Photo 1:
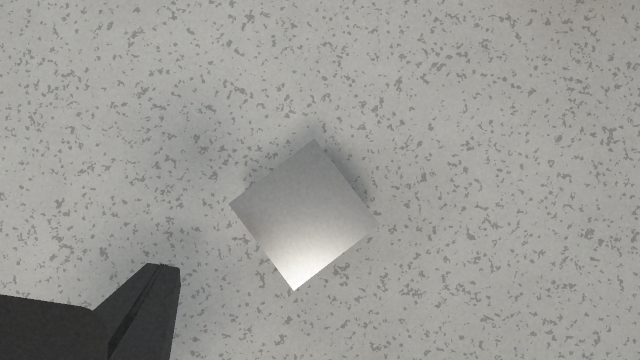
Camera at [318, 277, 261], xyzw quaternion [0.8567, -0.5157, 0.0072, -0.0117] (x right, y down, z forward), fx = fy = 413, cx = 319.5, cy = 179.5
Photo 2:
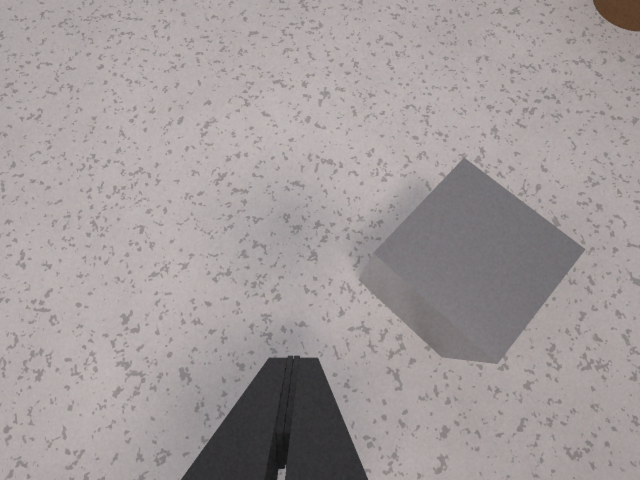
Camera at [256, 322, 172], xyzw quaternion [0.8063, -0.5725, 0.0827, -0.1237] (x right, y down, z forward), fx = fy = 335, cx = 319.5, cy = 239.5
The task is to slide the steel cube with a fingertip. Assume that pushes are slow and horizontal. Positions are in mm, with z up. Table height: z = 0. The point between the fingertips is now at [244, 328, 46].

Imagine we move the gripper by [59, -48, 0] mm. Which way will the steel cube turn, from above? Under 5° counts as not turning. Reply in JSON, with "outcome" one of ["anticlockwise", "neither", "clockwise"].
{"outcome": "neither"}
